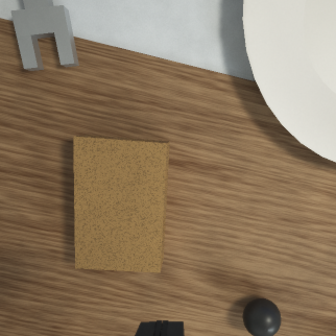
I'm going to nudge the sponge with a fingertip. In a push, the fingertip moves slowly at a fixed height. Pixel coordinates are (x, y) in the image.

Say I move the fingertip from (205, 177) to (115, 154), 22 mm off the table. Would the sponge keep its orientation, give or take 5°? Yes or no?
No
